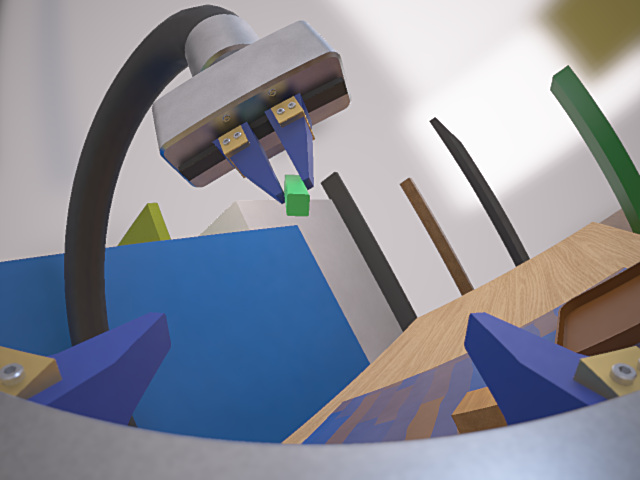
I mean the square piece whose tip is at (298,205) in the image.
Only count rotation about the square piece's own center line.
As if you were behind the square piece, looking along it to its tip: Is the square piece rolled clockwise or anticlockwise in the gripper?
anticlockwise
